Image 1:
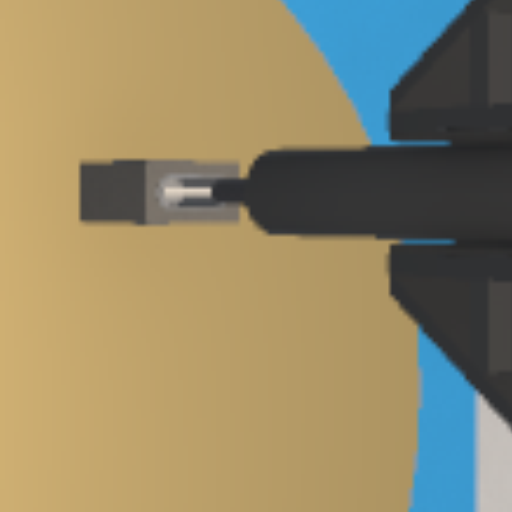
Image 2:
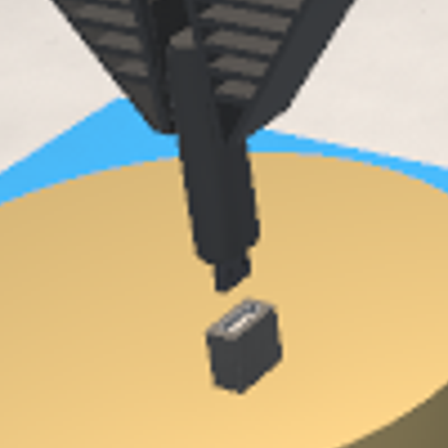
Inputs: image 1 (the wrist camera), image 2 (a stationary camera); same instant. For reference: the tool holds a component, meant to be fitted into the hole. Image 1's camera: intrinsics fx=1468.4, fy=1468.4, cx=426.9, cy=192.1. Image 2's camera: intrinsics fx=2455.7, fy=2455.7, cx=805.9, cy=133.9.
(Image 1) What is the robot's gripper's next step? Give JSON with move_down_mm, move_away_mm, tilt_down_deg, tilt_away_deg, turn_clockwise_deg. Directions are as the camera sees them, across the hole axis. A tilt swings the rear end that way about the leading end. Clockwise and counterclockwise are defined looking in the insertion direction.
{"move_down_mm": 0.0, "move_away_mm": -0.1, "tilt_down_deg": 0, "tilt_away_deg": 0, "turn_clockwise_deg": 0}
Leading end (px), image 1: (242, 192)
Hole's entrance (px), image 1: (194, 192)
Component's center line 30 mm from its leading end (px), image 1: (478, 192)
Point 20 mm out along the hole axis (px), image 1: (334, 192)
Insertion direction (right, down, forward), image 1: [-0.74, 0.00, 0.67]
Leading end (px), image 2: (234, 282)
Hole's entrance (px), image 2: (240, 318)
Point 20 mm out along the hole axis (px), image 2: (224, 216)
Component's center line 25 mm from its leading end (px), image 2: (214, 152)
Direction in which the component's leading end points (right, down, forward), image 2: [0.03, 0.89, 0.46]
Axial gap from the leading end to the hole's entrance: 7.2 mm
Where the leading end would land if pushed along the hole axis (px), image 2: (239, 318)
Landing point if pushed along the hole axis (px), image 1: (195, 192)
